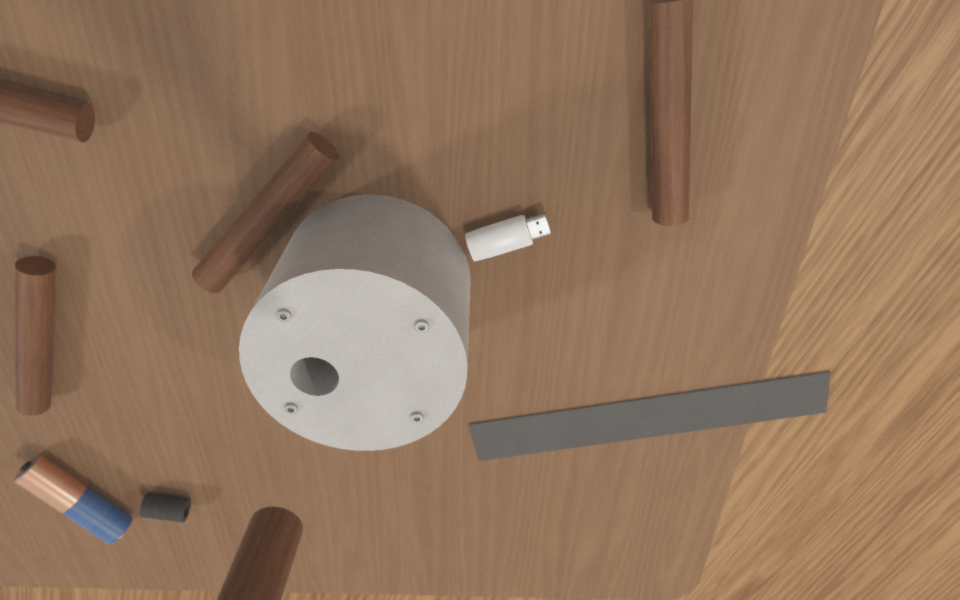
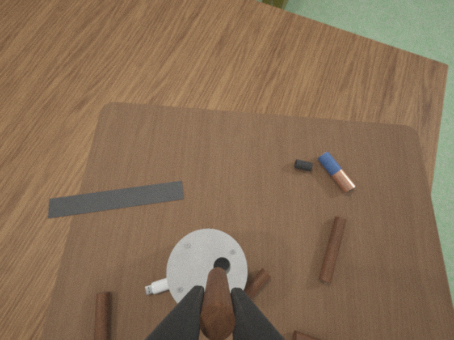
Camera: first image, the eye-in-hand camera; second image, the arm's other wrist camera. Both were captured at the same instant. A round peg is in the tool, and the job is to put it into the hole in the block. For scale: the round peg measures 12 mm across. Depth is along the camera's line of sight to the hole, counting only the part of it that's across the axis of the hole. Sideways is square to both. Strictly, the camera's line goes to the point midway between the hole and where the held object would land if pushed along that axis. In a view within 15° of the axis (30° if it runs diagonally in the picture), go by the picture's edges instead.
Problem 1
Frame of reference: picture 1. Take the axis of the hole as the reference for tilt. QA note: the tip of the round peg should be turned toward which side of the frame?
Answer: Left
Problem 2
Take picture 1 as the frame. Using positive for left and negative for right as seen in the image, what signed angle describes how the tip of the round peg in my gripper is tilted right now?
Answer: -1.7°
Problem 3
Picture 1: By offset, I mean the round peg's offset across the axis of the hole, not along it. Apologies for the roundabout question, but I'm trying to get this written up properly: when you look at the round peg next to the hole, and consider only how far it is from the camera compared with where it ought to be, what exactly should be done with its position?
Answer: Move it farther from the camera
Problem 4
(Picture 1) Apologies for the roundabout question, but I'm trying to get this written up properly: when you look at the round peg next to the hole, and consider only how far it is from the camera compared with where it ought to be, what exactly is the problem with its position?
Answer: It's too close to the camera
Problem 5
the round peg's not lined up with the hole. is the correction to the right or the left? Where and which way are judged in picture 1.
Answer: to the left
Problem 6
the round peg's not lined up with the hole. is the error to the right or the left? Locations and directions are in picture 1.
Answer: to the right
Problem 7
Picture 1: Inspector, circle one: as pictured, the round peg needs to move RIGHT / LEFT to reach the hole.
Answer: Left
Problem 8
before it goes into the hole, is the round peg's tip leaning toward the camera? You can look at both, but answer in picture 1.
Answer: no
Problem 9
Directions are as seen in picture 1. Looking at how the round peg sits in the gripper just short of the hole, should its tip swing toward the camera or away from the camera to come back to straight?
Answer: Its tip should swing 4.8° toward the camera.
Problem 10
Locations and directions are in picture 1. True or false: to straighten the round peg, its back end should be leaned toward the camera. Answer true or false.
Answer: false
